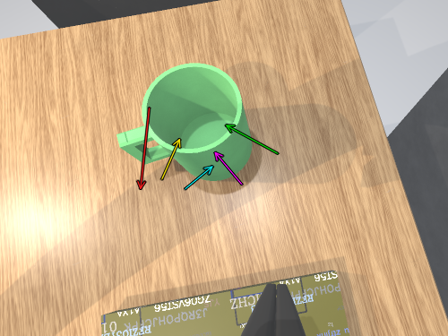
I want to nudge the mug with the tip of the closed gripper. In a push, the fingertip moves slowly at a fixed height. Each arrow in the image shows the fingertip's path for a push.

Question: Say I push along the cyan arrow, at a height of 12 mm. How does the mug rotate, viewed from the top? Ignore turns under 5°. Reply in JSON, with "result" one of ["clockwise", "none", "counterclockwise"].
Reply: {"result": "counterclockwise"}

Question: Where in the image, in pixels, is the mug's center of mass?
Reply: [200, 133]

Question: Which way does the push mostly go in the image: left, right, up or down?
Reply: right

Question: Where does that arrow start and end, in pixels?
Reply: From [185, 188] to [212, 166]
